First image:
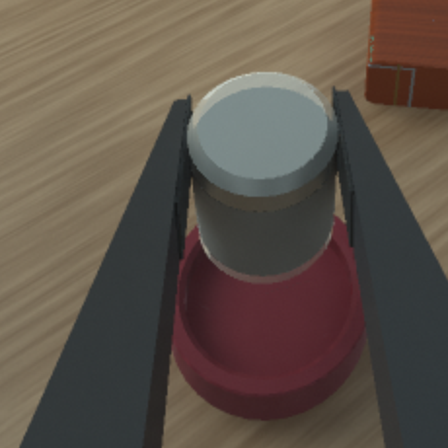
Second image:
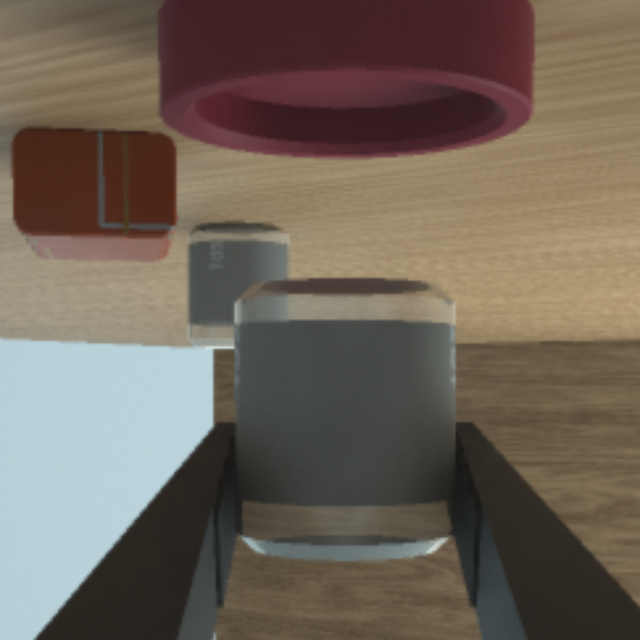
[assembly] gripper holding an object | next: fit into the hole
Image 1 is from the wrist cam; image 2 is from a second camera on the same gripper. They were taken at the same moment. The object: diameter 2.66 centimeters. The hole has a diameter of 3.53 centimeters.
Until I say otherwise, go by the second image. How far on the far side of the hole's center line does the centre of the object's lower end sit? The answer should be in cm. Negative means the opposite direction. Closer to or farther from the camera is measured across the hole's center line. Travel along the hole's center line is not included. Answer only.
+0.2
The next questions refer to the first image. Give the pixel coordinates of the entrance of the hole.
(268, 284)
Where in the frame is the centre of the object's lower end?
(266, 223)
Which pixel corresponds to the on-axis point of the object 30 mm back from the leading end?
(263, 128)
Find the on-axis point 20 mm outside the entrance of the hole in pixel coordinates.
(266, 232)
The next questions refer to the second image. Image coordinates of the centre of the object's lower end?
(345, 287)
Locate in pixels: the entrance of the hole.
(345, 121)
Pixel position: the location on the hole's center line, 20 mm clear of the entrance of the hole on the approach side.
(345, 292)
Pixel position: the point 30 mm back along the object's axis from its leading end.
(345, 533)
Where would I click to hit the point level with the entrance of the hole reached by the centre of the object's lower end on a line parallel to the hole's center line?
(345, 126)
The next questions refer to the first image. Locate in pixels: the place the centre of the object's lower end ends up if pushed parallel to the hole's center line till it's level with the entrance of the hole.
(268, 274)
